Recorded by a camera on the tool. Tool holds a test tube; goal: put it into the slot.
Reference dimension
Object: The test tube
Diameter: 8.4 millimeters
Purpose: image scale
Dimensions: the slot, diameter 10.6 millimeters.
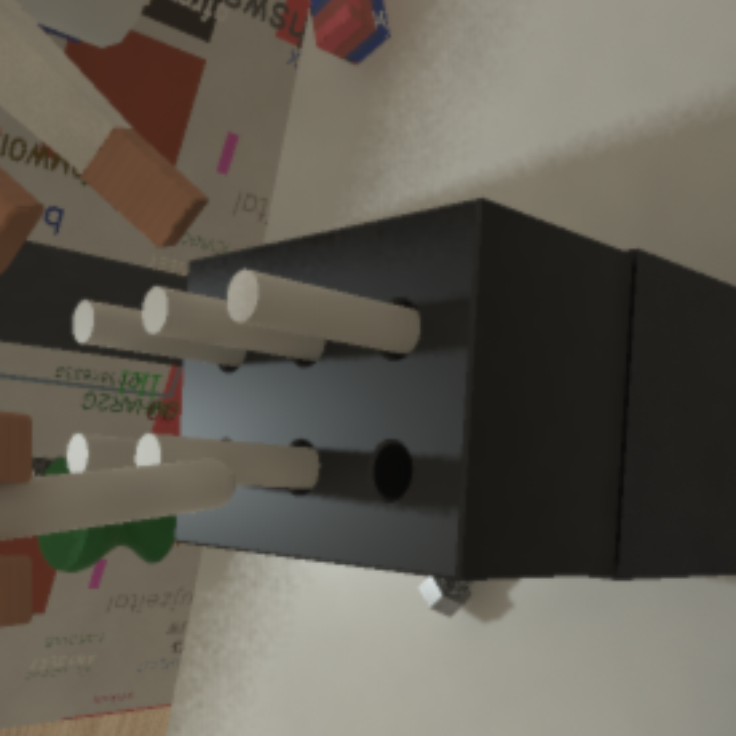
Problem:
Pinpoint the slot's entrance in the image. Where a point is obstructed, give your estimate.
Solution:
[389, 470]
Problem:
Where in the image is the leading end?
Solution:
[230, 481]
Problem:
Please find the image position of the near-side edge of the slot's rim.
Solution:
[410, 471]
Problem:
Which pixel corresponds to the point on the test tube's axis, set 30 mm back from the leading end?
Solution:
[68, 502]
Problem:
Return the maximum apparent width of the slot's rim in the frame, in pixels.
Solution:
57 px
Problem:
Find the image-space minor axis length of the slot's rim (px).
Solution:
39 px
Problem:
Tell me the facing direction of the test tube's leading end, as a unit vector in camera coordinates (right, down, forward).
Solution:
[0.68, -0.13, 0.72]
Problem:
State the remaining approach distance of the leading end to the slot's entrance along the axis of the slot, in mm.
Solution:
30 mm
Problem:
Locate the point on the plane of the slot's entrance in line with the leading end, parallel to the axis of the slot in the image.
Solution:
[358, 488]
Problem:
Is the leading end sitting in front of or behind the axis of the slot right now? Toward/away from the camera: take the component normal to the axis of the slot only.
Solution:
Behind
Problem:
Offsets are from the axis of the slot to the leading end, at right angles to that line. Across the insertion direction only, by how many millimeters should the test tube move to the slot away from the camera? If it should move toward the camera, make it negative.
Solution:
-8 mm
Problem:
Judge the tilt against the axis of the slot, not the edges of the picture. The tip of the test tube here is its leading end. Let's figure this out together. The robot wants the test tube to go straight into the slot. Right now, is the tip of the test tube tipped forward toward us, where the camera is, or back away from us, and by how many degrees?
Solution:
Back away from us, 2 degrees.
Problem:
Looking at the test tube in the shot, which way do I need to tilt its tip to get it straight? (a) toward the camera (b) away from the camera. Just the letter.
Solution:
a
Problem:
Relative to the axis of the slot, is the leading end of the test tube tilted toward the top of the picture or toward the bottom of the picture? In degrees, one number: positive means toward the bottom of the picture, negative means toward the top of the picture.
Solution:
-8
